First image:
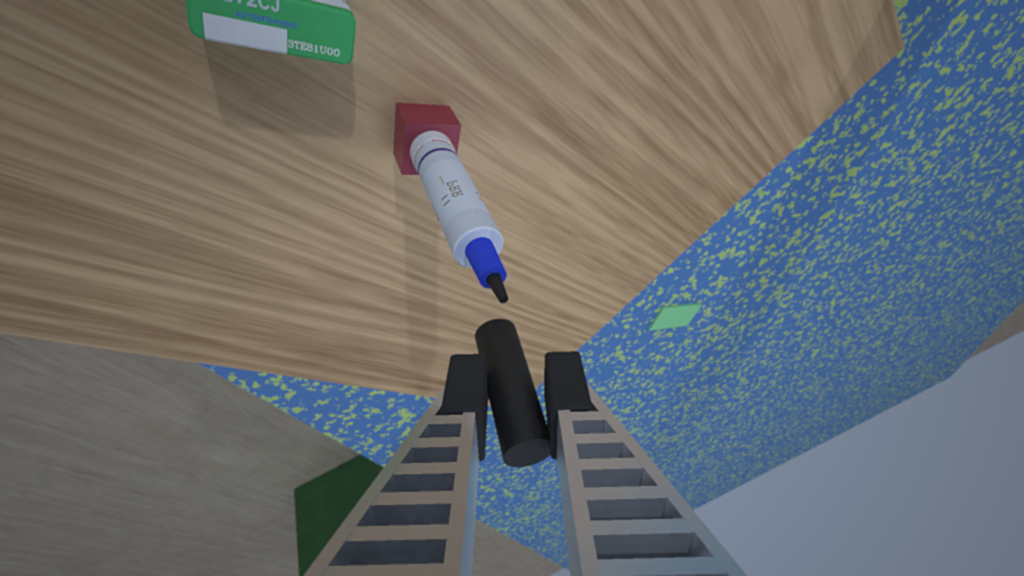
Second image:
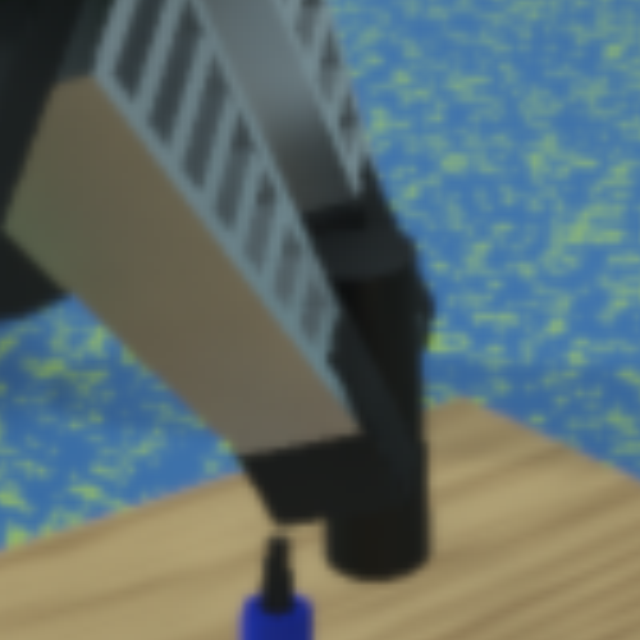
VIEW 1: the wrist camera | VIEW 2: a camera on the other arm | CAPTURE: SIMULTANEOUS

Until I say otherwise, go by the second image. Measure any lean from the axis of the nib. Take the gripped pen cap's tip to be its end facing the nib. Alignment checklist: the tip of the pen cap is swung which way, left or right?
right

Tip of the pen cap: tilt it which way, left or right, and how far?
4.7° to the left

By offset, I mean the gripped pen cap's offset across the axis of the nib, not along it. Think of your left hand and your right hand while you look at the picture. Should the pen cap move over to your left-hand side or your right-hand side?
It should move over to the left-hand side.

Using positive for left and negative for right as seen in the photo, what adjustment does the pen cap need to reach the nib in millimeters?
+12.2 mm

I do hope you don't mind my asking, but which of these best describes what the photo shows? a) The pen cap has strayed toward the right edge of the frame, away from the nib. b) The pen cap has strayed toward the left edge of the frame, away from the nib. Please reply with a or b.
a

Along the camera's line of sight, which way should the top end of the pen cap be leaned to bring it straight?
Away from the camera

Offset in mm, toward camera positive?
5.0 mm

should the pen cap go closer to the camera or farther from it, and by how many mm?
farther from the camera, 5.0 mm

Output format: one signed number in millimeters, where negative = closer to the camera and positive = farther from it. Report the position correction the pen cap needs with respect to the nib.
5.0
